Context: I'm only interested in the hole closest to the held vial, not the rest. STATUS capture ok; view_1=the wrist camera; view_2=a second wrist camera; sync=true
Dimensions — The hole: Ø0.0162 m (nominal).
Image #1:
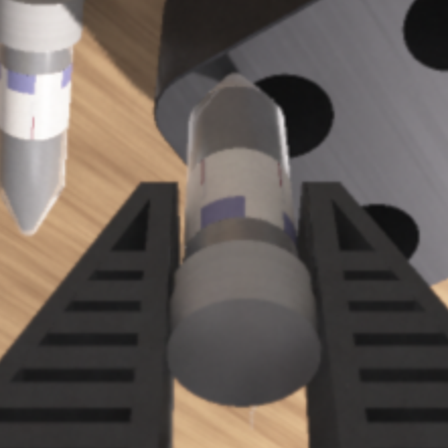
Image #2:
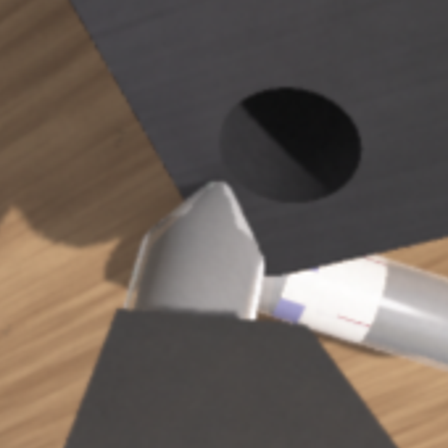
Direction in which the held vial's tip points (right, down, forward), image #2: [0.17, -0.66, 0.73]
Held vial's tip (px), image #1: [234, 83]
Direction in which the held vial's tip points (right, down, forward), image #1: [0.00, -0.55, 0.83]
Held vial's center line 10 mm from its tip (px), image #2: [204, 248]
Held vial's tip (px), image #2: [217, 192]
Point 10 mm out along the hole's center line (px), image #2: [280, 202]
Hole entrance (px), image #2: [289, 147]

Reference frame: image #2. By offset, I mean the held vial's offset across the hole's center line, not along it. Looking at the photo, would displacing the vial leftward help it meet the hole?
No

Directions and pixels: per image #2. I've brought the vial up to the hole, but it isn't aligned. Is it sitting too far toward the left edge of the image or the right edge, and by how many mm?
The left edge, 7.1 mm
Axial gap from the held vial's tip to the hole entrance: 1.0 mm

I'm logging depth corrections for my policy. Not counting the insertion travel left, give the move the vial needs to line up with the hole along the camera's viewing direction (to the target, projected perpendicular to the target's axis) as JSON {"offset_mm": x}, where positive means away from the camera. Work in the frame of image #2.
{"offset_mm": -7.7}
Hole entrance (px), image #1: [283, 117]
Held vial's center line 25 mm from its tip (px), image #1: [238, 178]
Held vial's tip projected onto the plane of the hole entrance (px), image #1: [234, 79]
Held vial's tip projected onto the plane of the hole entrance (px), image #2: [218, 187]
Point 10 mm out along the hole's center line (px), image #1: [287, 153]

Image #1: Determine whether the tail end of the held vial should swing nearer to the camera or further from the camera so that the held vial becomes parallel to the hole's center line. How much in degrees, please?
0.0°
